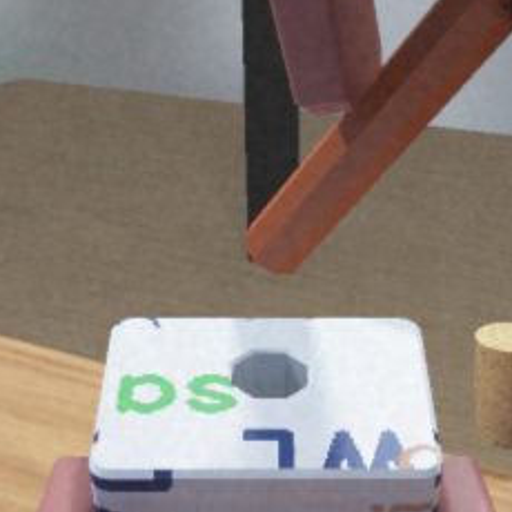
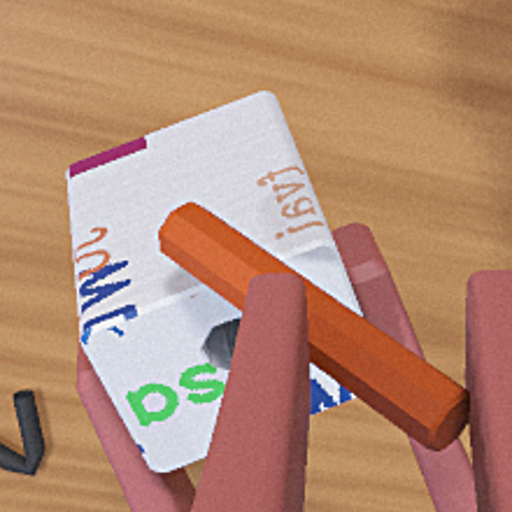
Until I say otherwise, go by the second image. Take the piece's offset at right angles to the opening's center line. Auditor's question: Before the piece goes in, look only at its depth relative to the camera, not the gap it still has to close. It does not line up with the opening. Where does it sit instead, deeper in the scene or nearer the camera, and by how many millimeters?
Nearer the camera, 21 mm
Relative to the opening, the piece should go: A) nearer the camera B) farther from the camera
B
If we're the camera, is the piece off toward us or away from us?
toward us
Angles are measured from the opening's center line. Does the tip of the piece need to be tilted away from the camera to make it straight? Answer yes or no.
yes
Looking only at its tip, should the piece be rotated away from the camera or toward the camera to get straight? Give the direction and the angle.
Away from the camera, 13°
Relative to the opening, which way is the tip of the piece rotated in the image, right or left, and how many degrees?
Left, 32 degrees
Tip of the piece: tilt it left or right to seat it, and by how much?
Right by 32°
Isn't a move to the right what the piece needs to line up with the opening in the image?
Yes
